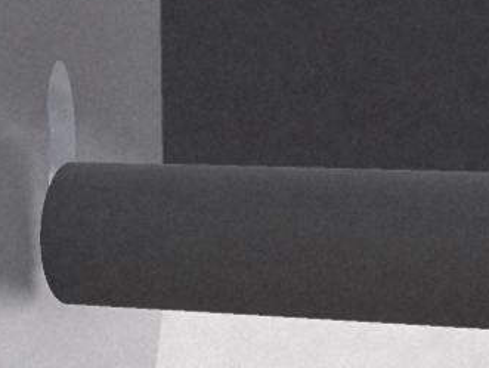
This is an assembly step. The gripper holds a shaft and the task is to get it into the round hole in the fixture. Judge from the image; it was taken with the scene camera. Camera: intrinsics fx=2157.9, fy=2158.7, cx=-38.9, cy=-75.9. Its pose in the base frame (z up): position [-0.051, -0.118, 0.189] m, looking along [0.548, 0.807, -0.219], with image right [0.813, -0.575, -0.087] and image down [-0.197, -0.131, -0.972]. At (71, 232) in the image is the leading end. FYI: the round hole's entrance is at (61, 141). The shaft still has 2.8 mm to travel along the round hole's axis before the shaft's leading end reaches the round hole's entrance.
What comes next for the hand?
Tilt the shaft's rear end 2 deg up in the image and 15 deg away from the camera, pivoting on its leading end. Move the shaft 13 mm up in the image and 9 mm away from the camera. Then slide it straight in.
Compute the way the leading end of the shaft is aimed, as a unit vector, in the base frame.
[-0.47, 0.88, -0.05]
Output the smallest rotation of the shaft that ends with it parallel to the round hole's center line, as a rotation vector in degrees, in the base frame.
[2, 2, 15]
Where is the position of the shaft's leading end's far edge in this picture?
(100, 231)
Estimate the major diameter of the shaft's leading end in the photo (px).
143 px
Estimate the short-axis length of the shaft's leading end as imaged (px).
60 px
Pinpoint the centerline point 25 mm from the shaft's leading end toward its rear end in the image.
(243, 240)
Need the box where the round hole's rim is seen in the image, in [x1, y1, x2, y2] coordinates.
[45, 60, 75, 223]
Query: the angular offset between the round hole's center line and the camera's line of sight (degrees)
80 deg
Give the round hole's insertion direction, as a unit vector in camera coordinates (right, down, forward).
[-0.97, 0.04, 0.22]
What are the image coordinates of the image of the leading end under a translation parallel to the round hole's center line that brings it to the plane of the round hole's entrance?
(50, 232)
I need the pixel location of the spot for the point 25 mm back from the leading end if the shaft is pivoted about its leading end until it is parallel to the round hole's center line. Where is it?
(254, 231)
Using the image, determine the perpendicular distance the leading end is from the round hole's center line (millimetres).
15 mm
